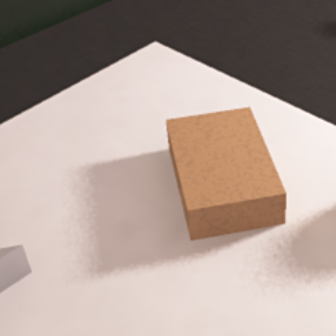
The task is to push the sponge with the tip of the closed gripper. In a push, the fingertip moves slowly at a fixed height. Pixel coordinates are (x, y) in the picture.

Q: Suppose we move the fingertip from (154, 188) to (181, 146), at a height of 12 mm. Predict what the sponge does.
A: It slides, and turns clockwise by about 10° (seen from above).
